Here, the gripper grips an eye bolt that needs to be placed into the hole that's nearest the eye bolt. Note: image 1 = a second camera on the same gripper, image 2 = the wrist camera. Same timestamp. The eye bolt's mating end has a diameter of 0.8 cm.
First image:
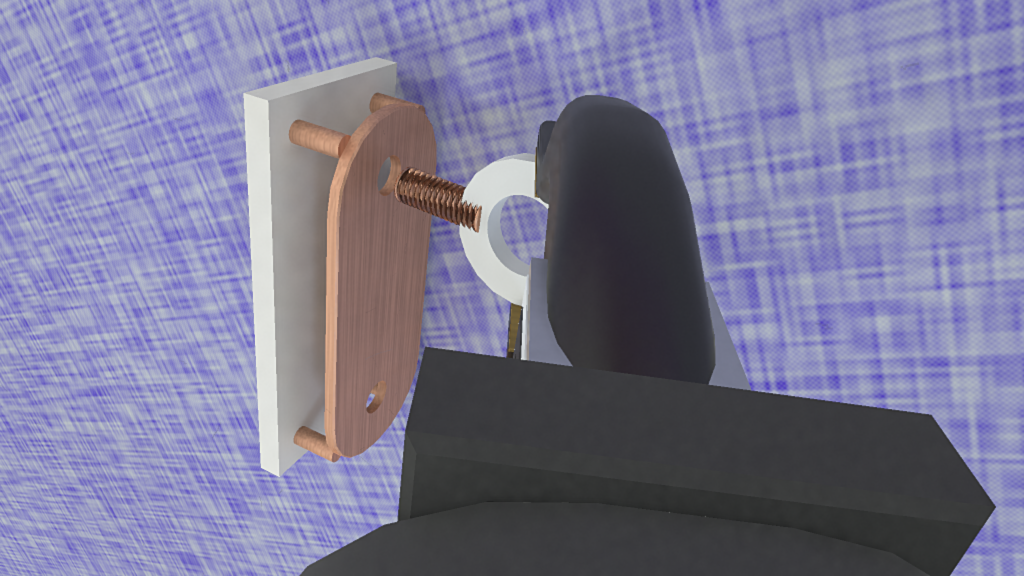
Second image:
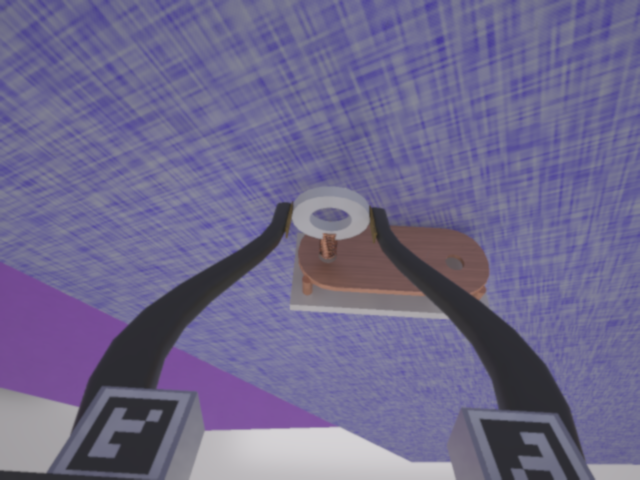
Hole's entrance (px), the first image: [389, 175]
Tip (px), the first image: [405, 184]
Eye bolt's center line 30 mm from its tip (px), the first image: [528, 232]
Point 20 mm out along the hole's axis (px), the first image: [471, 202]
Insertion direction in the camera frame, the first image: [-0.90, -0.33, 0.30]
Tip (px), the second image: [327, 252]
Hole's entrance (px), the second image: [327, 254]
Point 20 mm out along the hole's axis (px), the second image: [329, 229]
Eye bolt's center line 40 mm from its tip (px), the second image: [332, 200]
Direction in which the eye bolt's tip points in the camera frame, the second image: [-0.02, 0.51, 0.86]
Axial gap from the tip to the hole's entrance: 5 mm
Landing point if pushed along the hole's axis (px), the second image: [327, 258]
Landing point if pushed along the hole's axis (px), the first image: [384, 177]
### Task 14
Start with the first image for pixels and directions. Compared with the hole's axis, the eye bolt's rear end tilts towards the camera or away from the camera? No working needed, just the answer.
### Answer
Towards
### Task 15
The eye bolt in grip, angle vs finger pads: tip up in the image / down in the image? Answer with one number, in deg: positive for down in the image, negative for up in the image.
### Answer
0
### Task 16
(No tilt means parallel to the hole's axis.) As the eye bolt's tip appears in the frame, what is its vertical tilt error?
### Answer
Tip tilted up
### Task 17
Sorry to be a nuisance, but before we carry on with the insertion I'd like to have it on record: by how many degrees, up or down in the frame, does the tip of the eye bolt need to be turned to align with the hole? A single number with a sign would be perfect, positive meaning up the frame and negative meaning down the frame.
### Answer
-3°
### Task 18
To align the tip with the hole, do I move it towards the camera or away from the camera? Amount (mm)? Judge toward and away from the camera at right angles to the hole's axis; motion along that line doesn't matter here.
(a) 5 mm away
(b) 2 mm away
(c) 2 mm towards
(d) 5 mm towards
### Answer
b
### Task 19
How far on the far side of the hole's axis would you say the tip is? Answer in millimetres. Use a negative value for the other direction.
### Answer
-2
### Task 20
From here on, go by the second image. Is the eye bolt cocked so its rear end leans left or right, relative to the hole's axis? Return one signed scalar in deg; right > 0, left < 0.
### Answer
0
